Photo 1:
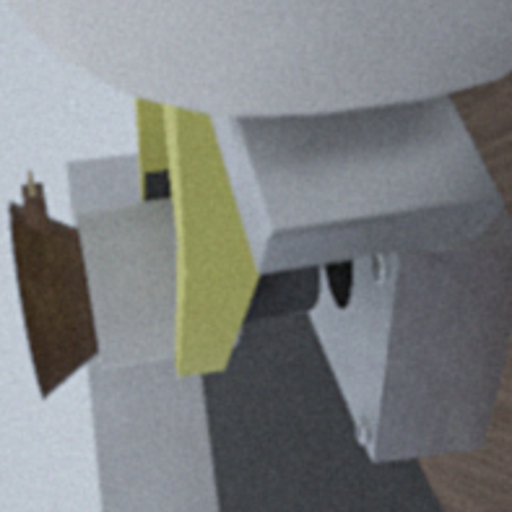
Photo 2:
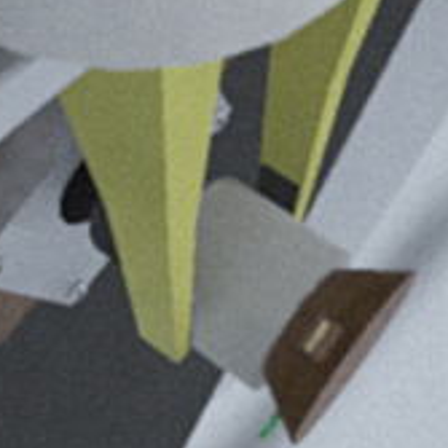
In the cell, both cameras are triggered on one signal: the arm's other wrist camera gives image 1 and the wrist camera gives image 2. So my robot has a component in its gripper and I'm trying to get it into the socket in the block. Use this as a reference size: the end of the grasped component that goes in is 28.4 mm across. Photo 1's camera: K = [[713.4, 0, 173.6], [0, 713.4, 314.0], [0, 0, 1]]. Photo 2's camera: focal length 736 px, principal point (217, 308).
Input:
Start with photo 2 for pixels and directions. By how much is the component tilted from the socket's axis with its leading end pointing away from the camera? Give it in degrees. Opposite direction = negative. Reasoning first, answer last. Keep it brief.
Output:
If it were straight, the component would be seen about 65° from end-on
It's seen about 64° from end-on
Its back end leans 65 - 64 = 1° towards the camera, so its leading end points away from the camera
=> 1

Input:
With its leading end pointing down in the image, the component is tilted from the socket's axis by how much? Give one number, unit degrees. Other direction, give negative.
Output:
6

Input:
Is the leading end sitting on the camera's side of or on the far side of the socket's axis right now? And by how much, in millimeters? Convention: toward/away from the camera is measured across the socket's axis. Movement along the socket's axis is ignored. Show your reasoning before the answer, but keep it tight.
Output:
Photo 2: leading end at (126, 201), socket at (102, 180)
Photo 1: leading end at (301, 257), socket at (336, 252)
Let g be the gap along the axis, d the offset away from photo 2's camera, and s the offset downward in photo 2
s ≈ 0.0 mm
In photo 2 it looks 7.8 mm out along the axis: 0.89 g + 0.45 d = 7.8
In photo 1 it looks 0.0 mm across the axis (down is positive): 0.81 d - 0.58 s = 0.0
Solving: g = 8.8 mm, d = 0.0 mm
=> 0.0 mm
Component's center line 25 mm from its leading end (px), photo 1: (204, 272)
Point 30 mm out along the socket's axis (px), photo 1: (217, 266)
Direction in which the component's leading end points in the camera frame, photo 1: [0.98, -0.16, 0.12]
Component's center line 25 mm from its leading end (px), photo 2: (204, 255)
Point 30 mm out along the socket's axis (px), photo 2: (187, 254)
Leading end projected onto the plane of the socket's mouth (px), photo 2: (102, 180)
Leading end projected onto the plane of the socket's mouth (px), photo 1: (336, 252)

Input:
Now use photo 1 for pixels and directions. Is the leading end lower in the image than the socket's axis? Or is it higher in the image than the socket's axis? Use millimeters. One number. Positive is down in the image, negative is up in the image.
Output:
0.0
